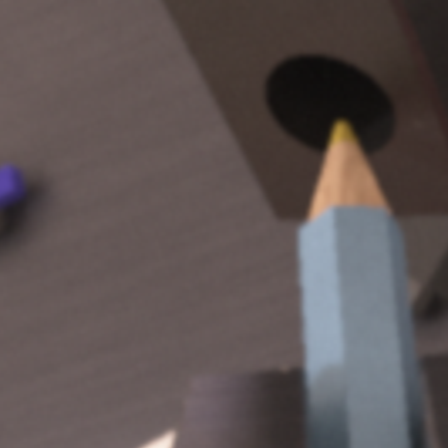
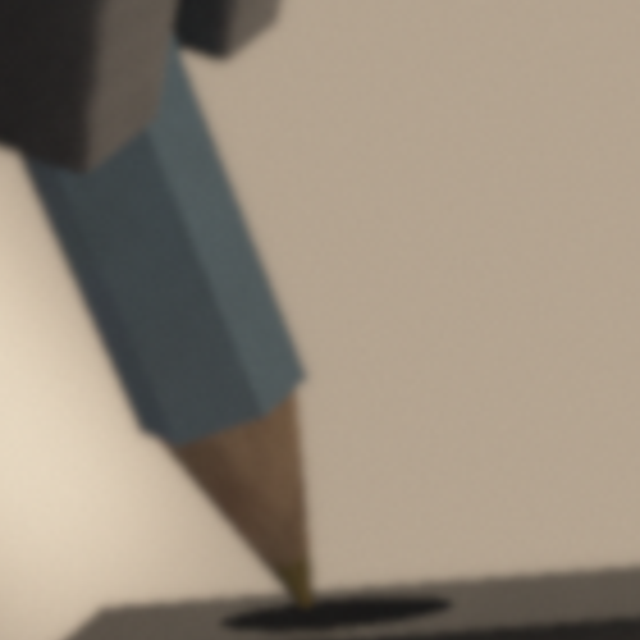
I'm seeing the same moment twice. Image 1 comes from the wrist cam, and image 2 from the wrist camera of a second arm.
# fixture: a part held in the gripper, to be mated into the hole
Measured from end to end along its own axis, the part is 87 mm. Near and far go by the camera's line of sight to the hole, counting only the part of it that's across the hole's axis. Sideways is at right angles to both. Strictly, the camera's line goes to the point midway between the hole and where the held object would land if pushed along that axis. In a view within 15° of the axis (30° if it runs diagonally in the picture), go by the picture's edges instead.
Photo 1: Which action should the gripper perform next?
Tilt the part's tail end 22.7° to the left, pivoting on its leading end. Shift the part 1.5 mm to the left. Then slide it straight in.

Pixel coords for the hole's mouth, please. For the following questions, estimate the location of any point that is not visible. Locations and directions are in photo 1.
(330, 107)

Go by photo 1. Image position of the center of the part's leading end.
(342, 125)

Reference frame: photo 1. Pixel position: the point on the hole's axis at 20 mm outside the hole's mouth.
(244, 286)

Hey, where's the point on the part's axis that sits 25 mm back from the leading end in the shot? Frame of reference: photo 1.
(364, 394)

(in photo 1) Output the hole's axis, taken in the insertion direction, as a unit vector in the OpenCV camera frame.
[0.21, -0.68, 0.70]

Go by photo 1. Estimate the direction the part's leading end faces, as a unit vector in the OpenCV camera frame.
[-0.15, -0.80, 0.58]

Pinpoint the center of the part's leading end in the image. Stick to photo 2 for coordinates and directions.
(306, 602)

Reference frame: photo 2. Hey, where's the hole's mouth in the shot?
(337, 612)

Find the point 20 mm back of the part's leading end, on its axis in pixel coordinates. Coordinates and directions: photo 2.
(144, 214)

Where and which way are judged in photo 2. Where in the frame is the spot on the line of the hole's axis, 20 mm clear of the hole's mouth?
(301, 197)

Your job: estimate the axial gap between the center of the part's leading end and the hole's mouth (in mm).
0.7 mm

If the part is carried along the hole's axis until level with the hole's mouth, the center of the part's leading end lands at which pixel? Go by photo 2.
(307, 617)

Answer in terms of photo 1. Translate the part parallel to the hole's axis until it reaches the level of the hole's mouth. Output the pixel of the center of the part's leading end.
(344, 119)
